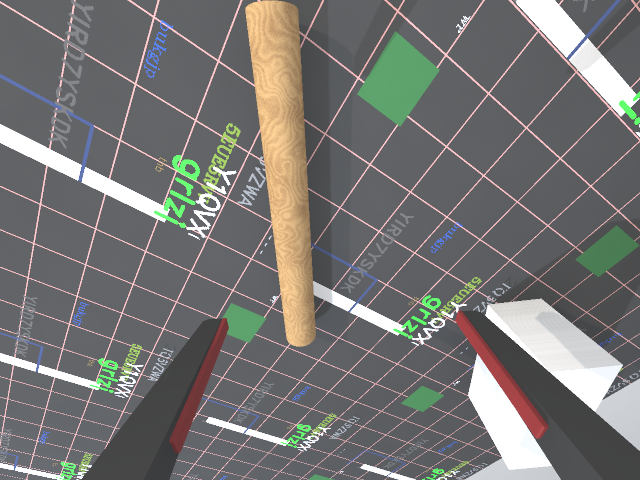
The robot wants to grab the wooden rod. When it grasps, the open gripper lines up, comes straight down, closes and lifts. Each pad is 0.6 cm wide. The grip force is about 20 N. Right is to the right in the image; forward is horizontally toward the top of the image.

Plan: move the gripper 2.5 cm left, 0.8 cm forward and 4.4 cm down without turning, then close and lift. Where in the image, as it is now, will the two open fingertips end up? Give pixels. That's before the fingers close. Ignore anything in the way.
[202, 252] and [373, 247]

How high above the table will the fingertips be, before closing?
3.0 cm

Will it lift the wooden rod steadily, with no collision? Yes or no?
No
